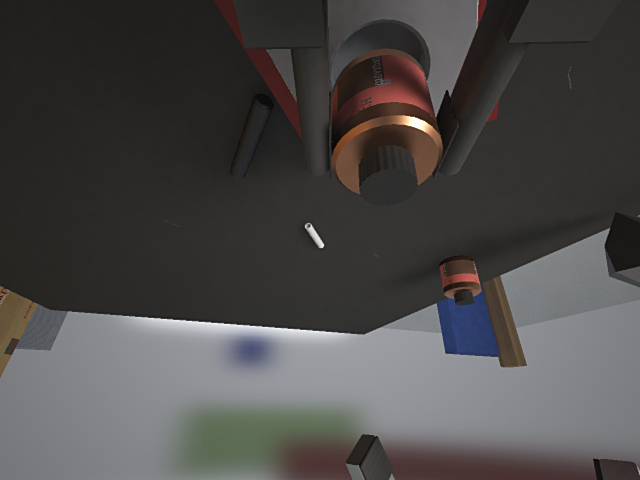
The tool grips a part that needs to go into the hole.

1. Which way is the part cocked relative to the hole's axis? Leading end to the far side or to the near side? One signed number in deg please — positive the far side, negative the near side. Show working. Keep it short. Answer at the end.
Leading end at (377, 95)
50 mm back along its center line: (386, 173)
If it were straight, that would be at (386, 173)
The difference has a component of 0.0 px to the far side
At about 1.66 px/mm, that's 0.0 / 1.66 = 0.0 mm
Its tail end leans asin(0.0 / 50) = 0° that way
Answer: 0
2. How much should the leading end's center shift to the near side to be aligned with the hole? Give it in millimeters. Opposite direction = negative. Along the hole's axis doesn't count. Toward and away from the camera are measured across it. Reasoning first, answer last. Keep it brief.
Leading end at (377, 95), hole at (377, 78)
Gap along the axis ≈ 10.9 mm
Pushed straight in, it lands at (376, 82)
Its miss has a component of 3.6 px to the far side
Scale that way ≈ 1.89 px/mm
Offset = 3.6 / 1.89 = 1.9 mm
Answer: +1.9
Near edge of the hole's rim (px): (371, 26)
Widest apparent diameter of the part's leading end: 89 px
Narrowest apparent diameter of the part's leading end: 75 px
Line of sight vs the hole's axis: 32°
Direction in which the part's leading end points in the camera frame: [0.02, -0.88, 0.48]
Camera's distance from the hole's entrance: 16.7 cm
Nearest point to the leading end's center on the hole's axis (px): (378, 92)
